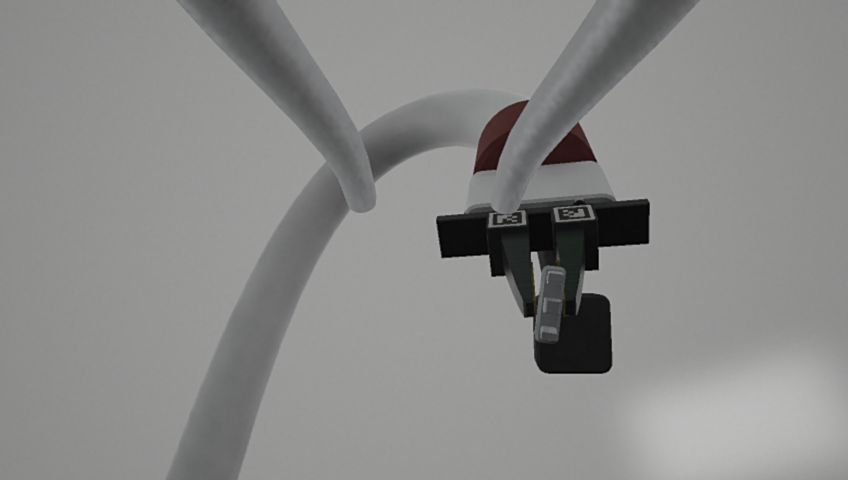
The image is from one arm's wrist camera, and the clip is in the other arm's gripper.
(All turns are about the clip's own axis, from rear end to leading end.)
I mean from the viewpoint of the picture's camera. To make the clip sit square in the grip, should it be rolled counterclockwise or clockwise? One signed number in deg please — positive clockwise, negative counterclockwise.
-11
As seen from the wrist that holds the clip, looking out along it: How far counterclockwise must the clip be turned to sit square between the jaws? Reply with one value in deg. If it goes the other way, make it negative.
-11
